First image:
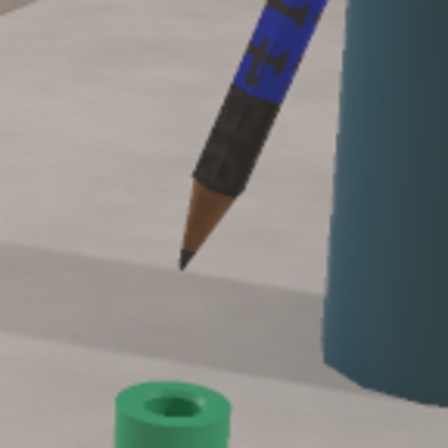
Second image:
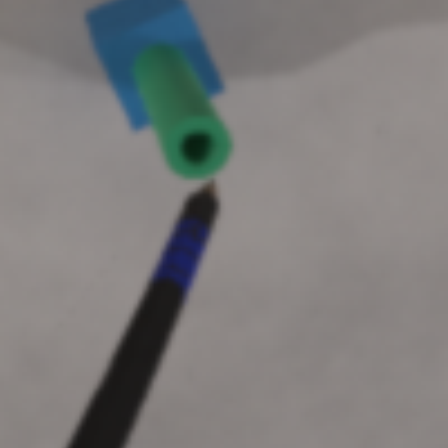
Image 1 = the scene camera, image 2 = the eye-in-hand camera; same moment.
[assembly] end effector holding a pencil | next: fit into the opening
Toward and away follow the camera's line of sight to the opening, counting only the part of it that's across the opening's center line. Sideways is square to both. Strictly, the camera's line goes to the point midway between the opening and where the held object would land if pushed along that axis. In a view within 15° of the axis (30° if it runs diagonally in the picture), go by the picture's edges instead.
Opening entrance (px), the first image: [173, 403]
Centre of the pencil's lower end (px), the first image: [180, 269]
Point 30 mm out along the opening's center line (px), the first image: [184, 181]
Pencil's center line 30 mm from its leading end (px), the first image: [273, 55]
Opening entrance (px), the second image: [198, 148]
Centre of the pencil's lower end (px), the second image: [213, 180]
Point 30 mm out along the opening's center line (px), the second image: [224, 204]
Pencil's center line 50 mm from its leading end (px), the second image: [161, 304]
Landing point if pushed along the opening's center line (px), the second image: [197, 147]
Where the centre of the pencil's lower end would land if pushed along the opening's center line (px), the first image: [173, 403]
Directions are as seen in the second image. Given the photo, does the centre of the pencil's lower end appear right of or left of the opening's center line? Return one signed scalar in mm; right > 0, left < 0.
0
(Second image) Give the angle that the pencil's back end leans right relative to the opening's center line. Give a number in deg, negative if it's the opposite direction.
-18
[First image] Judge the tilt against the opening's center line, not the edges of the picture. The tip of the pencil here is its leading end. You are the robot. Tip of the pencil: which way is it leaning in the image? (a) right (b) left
b
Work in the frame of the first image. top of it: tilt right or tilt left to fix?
left
